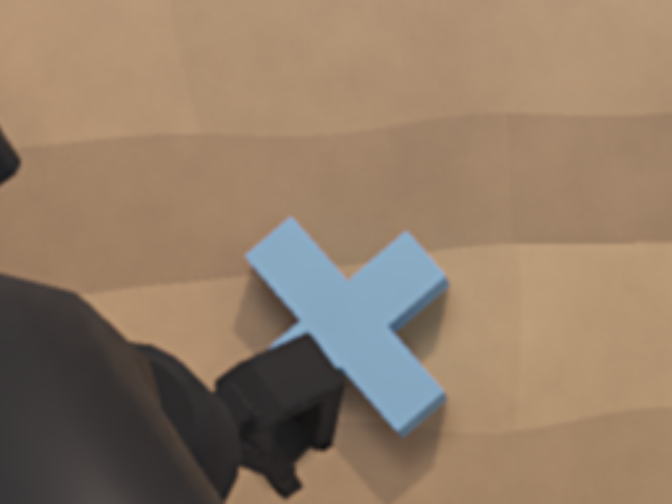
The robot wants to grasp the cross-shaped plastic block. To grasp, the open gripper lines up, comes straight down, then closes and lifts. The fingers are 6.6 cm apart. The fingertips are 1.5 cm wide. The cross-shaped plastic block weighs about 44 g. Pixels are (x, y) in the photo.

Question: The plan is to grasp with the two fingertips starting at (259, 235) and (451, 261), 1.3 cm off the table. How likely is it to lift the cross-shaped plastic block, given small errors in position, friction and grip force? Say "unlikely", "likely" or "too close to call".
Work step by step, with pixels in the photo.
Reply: Way in: a finger hits the cross-shaped plastic block at (252, 253).
Answer: unlikely
